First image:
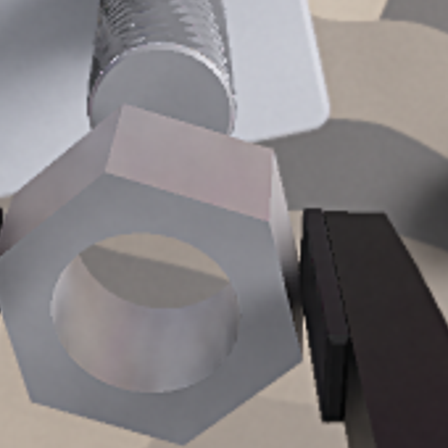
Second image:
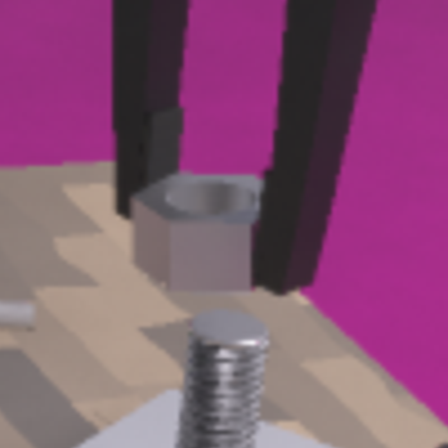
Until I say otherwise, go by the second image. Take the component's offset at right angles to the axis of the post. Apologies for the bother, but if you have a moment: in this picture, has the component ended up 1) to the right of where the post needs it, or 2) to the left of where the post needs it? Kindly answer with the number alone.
2
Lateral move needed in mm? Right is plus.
4.6 mm
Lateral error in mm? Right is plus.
-4.6 mm
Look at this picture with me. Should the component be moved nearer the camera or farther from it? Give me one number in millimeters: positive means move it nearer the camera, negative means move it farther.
-5.1 mm
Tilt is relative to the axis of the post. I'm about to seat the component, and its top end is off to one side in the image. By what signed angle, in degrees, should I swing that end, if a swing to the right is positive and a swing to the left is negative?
6.3°
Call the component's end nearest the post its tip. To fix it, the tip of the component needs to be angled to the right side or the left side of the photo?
It needs to be angled to the left side.
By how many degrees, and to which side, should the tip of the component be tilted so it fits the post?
6.3° to the left
